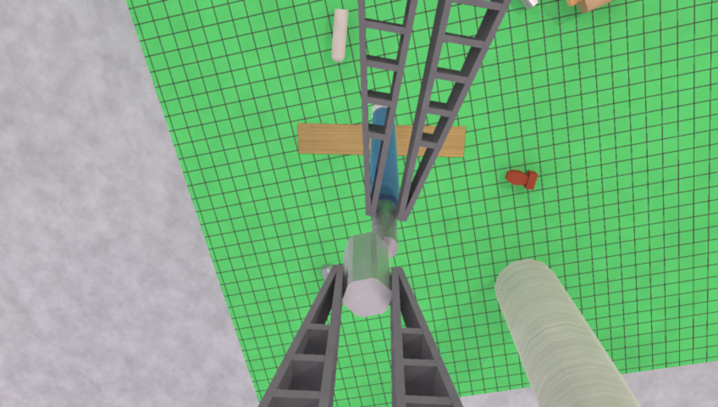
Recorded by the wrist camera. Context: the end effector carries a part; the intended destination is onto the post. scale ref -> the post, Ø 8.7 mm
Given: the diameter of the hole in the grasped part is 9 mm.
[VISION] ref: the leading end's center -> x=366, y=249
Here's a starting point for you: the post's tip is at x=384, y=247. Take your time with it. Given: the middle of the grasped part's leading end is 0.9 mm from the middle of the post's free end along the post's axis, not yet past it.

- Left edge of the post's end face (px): x=371, y=247
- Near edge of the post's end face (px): x=384, y=236
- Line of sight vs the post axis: 34°
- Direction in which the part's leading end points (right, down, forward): [0.00, -0.49, 0.87]
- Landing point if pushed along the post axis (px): x=366, y=248
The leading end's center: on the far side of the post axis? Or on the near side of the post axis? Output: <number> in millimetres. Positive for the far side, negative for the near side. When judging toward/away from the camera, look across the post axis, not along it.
+0.3
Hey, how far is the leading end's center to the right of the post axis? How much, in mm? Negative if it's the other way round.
-5.9
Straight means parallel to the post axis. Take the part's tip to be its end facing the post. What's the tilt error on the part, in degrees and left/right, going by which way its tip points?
2° left
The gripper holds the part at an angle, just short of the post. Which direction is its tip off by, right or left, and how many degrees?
Left, 2 degrees
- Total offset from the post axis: 5.9 mm
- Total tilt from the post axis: 2°
